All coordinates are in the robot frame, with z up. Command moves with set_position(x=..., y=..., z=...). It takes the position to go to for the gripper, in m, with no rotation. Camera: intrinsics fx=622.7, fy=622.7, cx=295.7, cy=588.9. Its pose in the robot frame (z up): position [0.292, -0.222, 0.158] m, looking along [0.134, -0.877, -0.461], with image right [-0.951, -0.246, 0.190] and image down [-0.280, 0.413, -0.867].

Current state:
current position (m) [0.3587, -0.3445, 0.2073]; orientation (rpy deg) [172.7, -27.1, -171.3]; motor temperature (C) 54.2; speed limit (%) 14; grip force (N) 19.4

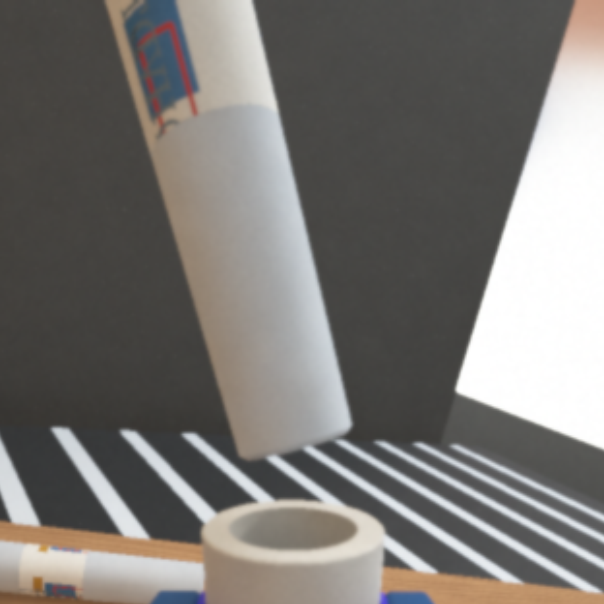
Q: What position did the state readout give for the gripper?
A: [0.3587, -0.3445, 0.2073]
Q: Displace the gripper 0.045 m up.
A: set_position(x=0.3587, y=-0.3445, z=0.2523)
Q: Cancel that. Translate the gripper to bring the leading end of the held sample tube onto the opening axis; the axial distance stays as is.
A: set_position(x=0.3579, y=-0.3393, z=0.2074)
